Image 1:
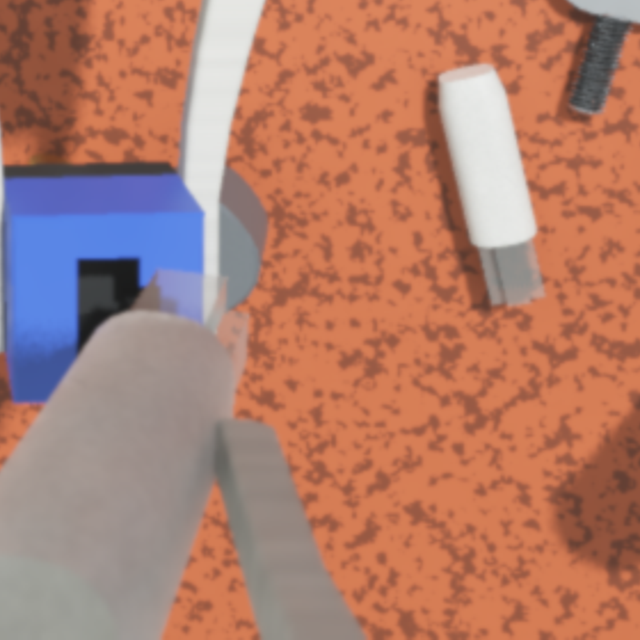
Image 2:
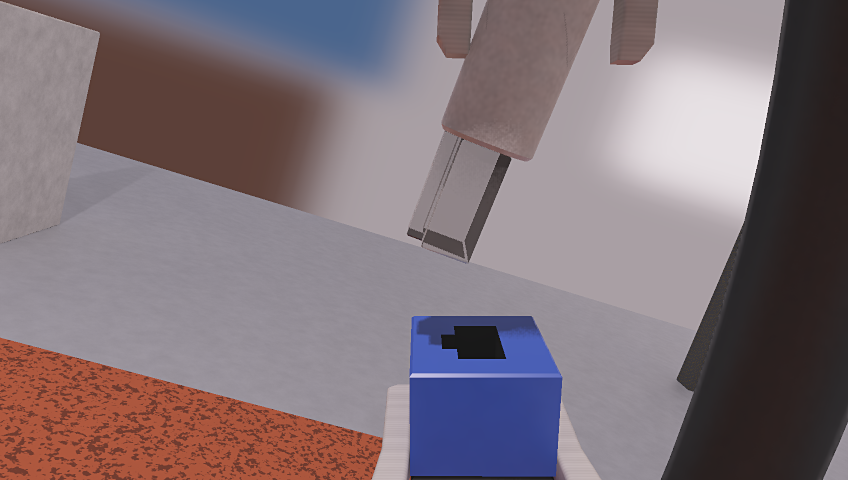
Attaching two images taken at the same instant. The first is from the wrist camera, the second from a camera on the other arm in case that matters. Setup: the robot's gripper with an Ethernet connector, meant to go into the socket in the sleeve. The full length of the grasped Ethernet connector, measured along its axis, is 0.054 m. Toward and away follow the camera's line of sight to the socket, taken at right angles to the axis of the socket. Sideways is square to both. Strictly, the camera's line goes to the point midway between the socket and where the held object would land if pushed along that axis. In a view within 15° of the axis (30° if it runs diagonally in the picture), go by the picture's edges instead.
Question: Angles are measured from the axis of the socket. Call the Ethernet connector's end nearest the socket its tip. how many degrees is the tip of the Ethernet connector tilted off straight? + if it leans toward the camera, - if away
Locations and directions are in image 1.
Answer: -8.9°
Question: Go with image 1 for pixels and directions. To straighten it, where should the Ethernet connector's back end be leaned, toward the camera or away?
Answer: It should be leaned away from the camera.
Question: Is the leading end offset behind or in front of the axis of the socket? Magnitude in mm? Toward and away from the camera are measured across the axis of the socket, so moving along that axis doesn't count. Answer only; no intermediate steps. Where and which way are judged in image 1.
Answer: 2 mm in front
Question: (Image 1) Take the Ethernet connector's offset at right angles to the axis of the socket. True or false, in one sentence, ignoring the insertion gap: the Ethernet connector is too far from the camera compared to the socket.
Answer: False, it is not too far from the camera.
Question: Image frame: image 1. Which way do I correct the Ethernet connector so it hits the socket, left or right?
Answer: left
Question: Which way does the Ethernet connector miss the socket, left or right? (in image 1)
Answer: right
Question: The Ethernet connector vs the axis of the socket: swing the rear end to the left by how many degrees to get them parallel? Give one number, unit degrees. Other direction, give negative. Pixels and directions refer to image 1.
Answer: -18.7
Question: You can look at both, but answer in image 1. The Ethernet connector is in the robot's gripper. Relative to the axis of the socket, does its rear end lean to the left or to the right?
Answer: left
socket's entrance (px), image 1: (108, 310)
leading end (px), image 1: (189, 329)
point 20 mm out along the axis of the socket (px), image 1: (136, 385)
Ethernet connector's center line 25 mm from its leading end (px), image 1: (134, 438)
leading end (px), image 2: (443, 244)
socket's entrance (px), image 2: (478, 341)
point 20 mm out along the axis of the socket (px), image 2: (481, 214)
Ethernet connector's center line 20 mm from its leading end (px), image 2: (498, 107)
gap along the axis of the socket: 17 mm
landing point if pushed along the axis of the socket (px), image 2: (442, 353)
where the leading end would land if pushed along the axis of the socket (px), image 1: (160, 272)
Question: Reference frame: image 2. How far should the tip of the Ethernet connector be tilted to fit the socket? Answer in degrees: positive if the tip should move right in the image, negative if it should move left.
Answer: +20.6°
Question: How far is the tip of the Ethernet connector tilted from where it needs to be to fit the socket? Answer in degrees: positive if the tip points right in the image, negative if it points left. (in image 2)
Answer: -20.6°
